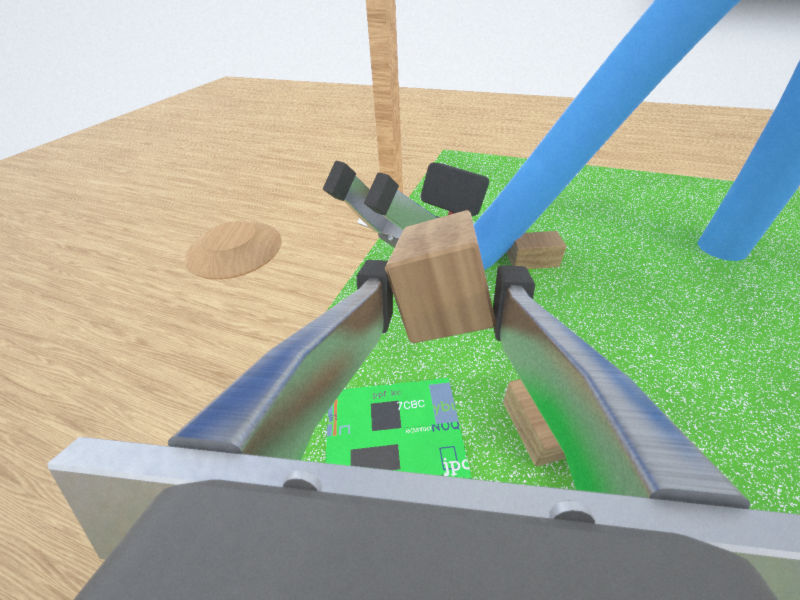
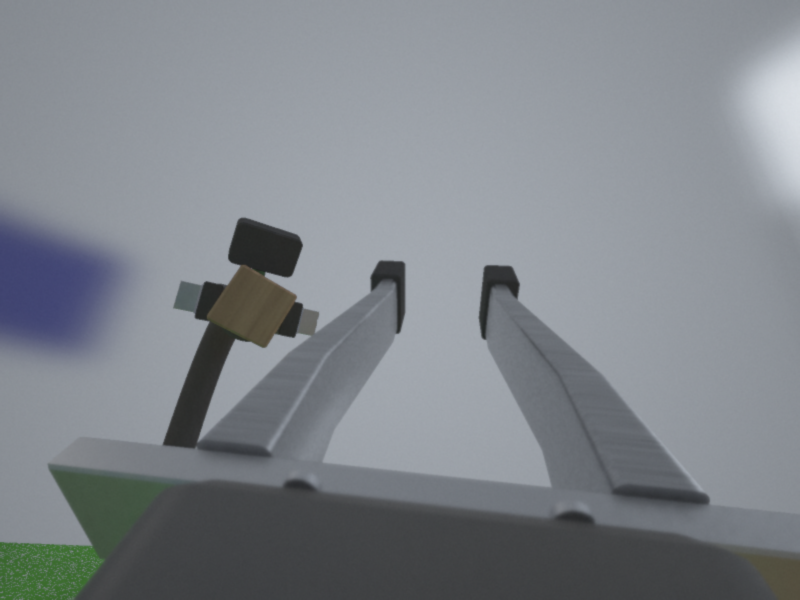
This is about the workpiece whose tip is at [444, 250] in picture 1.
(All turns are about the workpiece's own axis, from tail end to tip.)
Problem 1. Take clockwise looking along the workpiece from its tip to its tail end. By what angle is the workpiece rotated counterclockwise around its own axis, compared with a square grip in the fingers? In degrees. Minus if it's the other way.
-17
